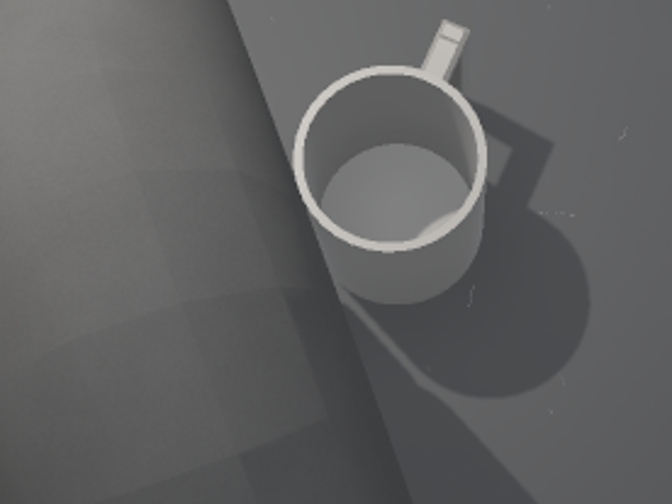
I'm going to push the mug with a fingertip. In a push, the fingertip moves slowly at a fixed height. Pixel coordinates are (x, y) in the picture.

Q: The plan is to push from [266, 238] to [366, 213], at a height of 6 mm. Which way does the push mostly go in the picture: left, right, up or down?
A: right

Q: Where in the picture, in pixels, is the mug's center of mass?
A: [400, 182]

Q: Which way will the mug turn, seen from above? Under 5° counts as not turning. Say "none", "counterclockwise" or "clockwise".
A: none
